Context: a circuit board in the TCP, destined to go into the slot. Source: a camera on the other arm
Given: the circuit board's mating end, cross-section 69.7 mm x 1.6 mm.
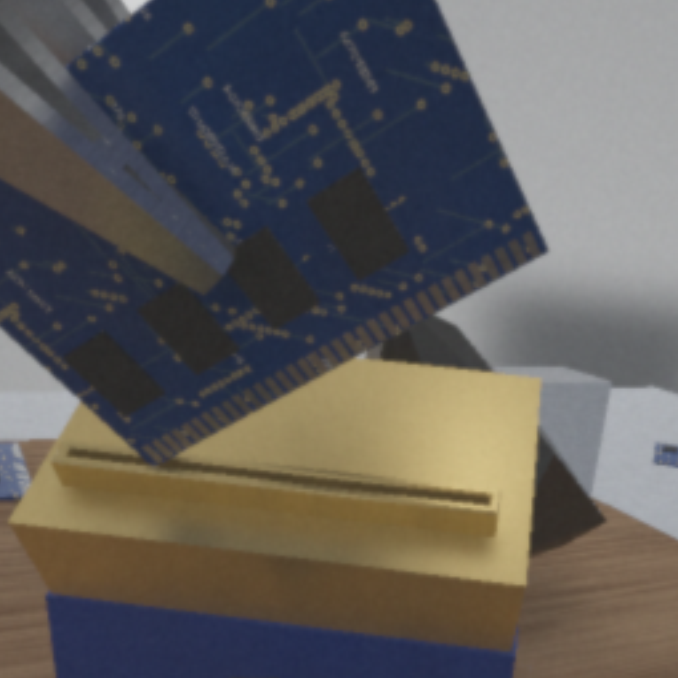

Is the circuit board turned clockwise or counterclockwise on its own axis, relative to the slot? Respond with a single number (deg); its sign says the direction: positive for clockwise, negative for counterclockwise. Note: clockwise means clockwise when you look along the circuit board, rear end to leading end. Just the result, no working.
-12.0
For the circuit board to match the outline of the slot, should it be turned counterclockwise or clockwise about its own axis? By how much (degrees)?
clockwise, 12.0°
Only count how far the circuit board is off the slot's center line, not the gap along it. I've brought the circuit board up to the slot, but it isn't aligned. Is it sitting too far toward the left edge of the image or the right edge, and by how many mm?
The right edge, 10.8 mm
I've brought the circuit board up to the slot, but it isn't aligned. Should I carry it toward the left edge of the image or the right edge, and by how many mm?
The left edge, 10.8 mm
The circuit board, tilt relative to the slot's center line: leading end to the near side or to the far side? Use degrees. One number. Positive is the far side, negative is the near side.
-9.4
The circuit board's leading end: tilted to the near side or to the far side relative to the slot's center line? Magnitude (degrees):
near side, 9.4°
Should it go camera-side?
Yes.
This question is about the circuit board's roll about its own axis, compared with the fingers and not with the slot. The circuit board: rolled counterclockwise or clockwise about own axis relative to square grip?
counterclockwise
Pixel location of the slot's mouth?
(275, 474)
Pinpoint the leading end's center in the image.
(332, 368)
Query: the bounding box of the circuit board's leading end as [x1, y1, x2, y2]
[159, 252, 540, 464]
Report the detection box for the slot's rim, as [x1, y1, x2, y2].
[69, 446, 484, 503]
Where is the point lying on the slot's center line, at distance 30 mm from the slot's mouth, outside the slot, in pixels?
(245, 312)
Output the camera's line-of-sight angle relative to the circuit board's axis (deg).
64.1°
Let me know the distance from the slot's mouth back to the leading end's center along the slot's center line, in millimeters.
17.7 mm
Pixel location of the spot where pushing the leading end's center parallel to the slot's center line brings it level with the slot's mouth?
(339, 455)
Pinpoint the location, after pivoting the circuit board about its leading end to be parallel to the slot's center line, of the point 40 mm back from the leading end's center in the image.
(305, 61)
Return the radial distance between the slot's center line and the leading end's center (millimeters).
11.2 mm
